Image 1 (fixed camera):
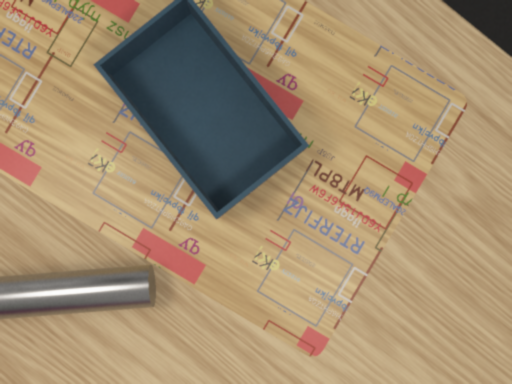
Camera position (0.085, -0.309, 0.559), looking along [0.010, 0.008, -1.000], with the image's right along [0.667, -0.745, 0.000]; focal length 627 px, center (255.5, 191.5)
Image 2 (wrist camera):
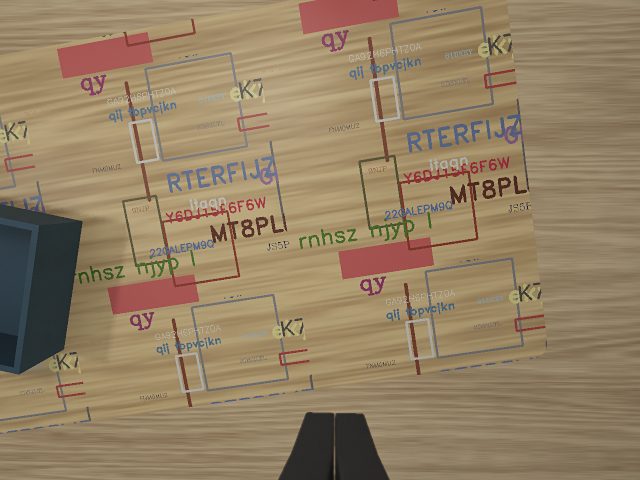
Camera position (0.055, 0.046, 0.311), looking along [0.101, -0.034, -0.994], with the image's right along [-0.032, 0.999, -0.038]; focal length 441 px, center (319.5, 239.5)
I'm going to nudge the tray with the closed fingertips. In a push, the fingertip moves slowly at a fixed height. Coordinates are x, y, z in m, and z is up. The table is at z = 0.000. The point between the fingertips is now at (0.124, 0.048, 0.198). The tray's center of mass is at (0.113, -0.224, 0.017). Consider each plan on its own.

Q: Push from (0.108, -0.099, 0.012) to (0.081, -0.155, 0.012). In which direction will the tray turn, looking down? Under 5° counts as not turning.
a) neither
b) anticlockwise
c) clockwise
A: b

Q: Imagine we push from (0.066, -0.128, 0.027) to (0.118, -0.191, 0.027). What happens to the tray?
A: It slides, and turns clockwise by about 30° (seen from above).

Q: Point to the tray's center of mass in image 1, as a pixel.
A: (204, 110)

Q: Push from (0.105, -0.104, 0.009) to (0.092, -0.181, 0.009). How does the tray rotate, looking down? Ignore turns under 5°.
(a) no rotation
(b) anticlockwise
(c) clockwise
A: b

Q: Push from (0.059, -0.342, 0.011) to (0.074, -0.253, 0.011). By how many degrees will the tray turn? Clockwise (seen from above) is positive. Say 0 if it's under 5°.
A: 12

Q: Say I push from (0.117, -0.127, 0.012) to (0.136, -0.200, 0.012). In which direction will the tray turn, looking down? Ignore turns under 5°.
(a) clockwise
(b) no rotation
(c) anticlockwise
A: a

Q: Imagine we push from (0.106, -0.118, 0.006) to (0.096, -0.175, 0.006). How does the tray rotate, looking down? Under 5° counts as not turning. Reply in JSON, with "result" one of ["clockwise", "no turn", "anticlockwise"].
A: {"result": "anticlockwise"}

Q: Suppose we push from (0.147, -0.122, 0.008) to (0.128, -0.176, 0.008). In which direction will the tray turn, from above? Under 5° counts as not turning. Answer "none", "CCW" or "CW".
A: none

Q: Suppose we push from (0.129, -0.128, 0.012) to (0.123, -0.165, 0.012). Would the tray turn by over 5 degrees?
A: No.

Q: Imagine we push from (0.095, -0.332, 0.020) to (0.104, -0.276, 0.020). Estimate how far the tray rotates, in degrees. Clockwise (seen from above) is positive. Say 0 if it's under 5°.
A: 0
